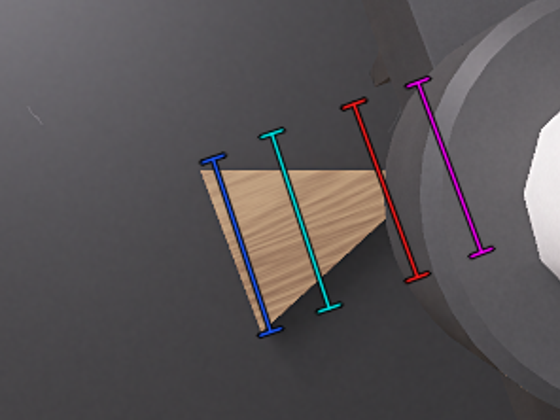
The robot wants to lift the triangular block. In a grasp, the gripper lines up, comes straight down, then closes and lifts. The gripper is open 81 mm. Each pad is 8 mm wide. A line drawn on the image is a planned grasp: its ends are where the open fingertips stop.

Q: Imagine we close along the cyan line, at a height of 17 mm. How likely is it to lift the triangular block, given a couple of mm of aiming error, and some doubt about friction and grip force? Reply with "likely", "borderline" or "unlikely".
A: likely
